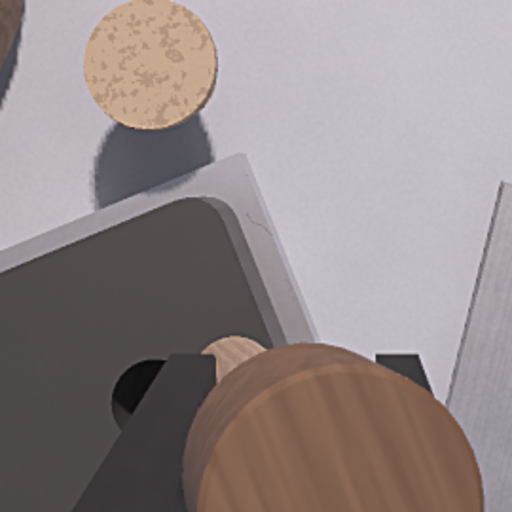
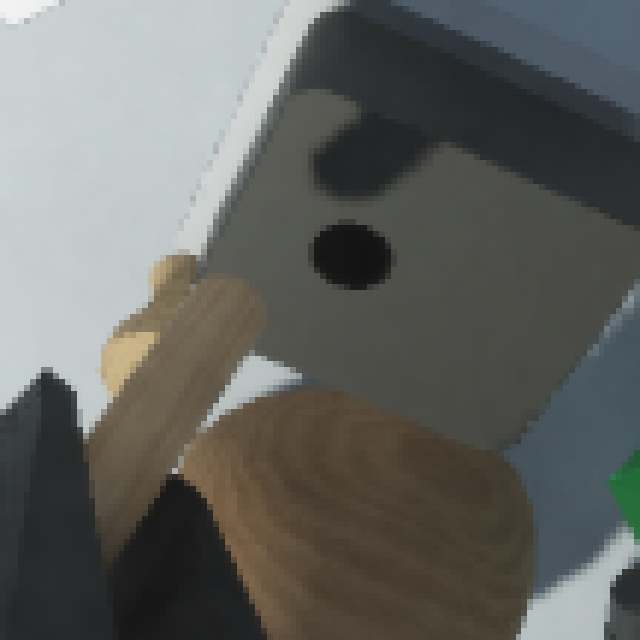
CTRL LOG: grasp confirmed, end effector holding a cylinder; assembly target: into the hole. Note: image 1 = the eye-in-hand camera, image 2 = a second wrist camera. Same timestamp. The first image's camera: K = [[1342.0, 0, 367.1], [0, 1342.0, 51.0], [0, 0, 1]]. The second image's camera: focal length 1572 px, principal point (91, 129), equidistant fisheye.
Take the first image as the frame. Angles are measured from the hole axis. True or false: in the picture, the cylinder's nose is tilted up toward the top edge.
False
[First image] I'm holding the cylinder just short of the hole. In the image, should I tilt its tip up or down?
Up
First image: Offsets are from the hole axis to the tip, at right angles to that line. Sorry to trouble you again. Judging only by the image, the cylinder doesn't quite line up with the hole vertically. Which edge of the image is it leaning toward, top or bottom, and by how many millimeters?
Top, 6 mm
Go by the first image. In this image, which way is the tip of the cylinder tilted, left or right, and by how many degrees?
Left, 11 degrees
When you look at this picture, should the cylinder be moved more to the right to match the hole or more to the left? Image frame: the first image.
left
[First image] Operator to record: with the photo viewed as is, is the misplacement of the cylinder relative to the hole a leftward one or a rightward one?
Rightward
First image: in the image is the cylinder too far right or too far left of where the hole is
too far right
